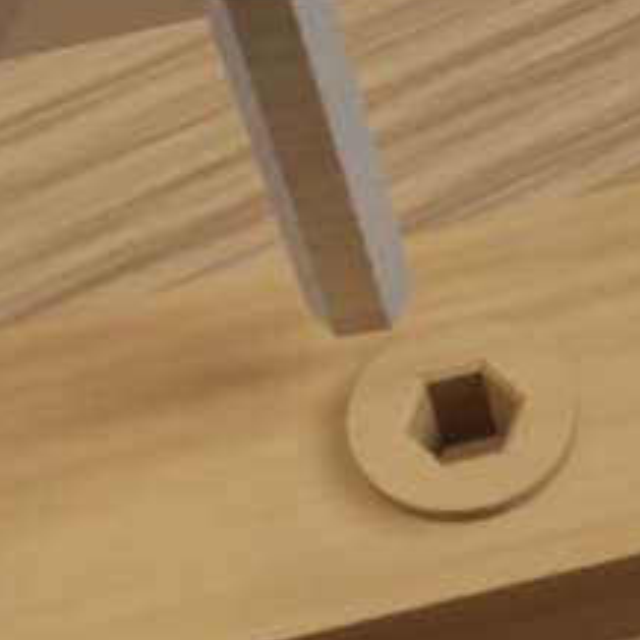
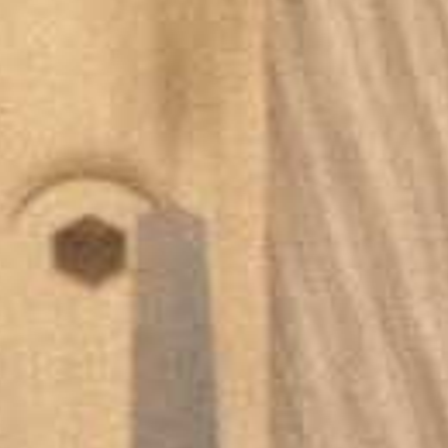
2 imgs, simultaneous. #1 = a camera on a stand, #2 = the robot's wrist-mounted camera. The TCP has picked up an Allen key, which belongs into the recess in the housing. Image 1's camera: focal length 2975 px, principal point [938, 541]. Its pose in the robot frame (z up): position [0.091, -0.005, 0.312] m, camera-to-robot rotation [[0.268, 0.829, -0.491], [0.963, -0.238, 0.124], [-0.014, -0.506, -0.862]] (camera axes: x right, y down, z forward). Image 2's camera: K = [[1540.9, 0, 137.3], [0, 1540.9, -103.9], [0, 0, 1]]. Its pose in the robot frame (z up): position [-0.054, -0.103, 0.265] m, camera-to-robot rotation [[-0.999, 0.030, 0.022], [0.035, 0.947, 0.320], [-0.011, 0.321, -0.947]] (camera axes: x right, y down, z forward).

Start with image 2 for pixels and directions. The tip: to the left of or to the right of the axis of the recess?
Right
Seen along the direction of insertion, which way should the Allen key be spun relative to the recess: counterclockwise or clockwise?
It should be spun counterclockwise.
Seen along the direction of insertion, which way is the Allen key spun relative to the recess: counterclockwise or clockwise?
It's spun clockwise.
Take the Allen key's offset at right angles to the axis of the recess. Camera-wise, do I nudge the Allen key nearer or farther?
farther
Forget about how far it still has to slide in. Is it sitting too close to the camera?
Yes
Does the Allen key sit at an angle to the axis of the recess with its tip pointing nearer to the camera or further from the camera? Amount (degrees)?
0°
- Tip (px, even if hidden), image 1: [361, 299]
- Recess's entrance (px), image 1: [461, 413]
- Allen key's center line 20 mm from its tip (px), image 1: [312, 142]
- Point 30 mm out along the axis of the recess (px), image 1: [396, 183]
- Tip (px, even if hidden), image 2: [169, 233]
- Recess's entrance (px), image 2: [90, 251]
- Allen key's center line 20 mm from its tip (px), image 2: [171, 343]
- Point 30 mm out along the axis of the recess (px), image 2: [77, 424]
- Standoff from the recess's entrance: 5 mm
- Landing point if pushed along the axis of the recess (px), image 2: [169, 207]
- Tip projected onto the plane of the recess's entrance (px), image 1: [373, 338]
